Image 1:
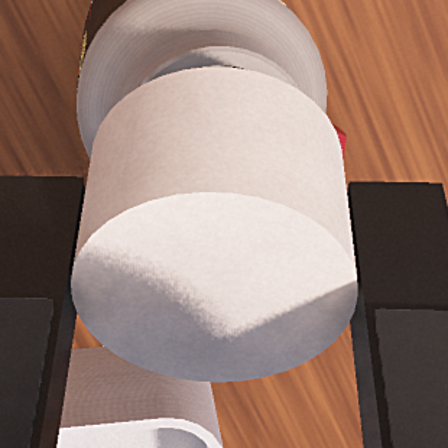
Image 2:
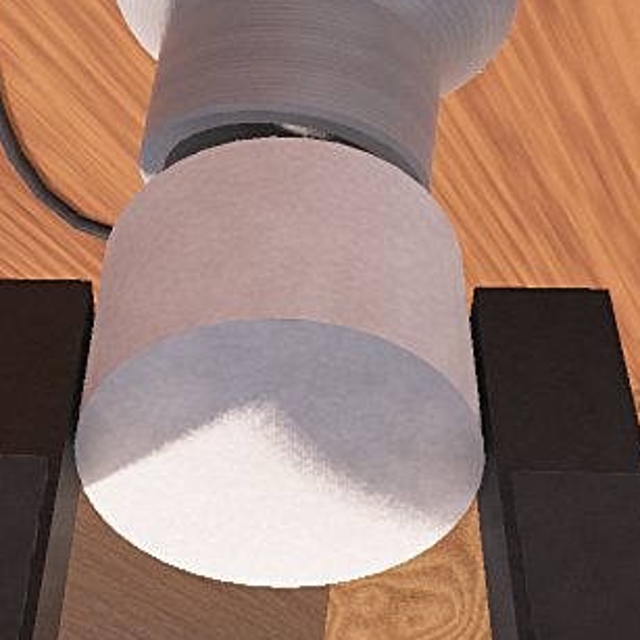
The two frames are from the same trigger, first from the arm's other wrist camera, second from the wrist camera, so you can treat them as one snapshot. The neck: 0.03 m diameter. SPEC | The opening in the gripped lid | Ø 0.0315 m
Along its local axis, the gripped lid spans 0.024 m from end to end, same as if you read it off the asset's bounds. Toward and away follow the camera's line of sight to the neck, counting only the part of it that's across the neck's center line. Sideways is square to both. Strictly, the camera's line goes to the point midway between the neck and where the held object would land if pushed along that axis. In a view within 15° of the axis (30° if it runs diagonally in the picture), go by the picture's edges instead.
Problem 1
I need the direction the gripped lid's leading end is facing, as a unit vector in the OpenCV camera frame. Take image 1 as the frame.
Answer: [0.09, -0.71, 0.70]

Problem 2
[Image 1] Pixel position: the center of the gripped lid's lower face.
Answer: (214, 168)

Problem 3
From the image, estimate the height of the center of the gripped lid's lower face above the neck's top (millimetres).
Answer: 11

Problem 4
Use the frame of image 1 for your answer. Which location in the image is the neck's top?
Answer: (216, 144)

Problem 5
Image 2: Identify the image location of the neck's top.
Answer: (281, 187)

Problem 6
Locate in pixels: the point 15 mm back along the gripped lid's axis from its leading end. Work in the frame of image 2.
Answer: (277, 389)

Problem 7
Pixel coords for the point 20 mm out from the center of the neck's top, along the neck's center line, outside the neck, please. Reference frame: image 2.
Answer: (253, 366)

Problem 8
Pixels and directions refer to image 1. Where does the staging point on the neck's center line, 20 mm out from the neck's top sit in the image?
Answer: (232, 188)

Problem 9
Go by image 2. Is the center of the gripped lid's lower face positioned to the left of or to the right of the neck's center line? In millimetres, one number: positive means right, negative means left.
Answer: 1

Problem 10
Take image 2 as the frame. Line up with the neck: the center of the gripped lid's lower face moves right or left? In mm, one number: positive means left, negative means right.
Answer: 1

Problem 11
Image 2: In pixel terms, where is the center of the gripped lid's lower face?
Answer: (280, 281)

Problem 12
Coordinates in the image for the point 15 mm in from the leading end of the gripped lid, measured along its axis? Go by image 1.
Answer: (213, 243)

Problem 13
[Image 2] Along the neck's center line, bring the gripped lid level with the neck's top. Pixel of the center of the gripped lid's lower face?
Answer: (294, 187)

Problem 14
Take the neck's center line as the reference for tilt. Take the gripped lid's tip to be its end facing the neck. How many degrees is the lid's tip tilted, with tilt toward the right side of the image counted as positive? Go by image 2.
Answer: -5°

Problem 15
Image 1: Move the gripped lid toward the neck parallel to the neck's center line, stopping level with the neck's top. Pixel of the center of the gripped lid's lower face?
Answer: (207, 146)

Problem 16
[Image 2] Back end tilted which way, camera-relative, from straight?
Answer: Toward the camera.
